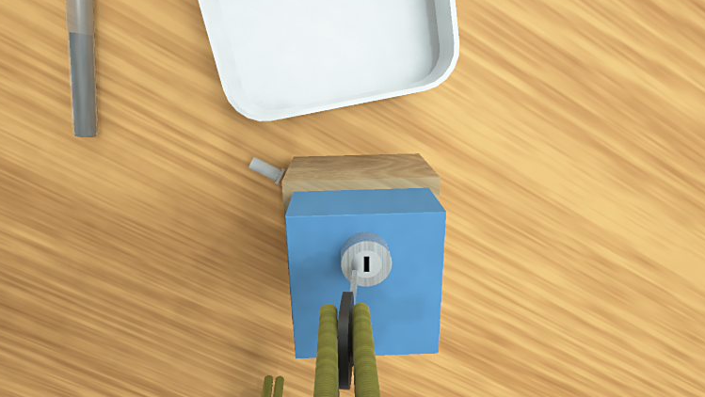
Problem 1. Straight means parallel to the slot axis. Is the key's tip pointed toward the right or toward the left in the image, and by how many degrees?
Toward the right, 6°
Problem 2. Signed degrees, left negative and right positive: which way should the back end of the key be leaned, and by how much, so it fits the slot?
+6°
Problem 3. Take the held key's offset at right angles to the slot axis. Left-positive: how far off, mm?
5.0 mm
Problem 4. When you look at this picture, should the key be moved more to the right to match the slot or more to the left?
right
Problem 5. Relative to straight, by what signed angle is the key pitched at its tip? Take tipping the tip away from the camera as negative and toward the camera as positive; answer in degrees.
-6°
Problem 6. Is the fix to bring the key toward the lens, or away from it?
Toward the lens, 2.6 mm.
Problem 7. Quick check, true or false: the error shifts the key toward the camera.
False
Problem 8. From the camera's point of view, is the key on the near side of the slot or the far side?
The far side.
